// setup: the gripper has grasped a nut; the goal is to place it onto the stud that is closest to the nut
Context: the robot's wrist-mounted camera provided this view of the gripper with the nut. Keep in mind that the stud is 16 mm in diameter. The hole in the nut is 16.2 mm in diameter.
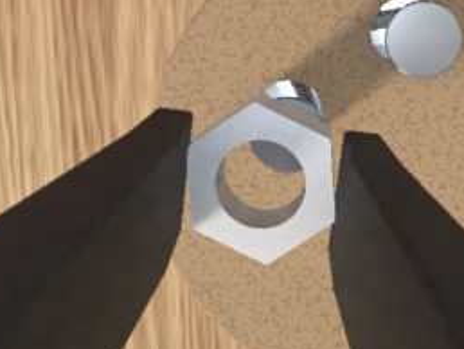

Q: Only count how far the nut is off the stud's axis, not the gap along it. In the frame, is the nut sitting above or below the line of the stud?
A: Below
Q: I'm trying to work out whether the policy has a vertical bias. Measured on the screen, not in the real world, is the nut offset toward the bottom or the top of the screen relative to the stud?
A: Bottom
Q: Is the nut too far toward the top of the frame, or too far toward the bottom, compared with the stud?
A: Too far toward the bottom
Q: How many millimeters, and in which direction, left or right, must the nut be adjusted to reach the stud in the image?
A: 3.9 mm, right
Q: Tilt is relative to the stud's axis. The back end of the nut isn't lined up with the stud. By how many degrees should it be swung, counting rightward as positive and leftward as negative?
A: +2°
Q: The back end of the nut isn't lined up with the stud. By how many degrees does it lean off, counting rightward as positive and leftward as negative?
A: -2°
